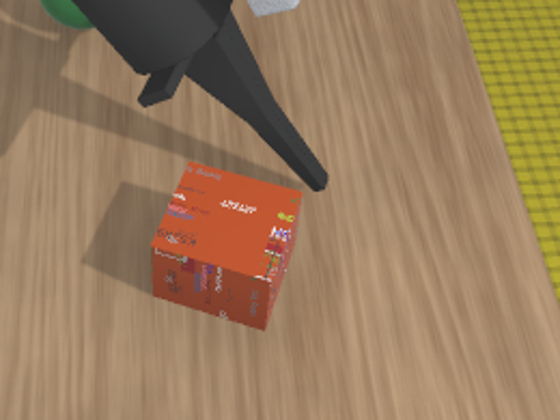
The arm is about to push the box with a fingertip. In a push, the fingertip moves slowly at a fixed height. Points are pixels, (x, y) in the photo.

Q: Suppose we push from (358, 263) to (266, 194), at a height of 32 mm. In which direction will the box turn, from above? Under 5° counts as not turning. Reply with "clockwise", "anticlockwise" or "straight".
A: anticlockwise
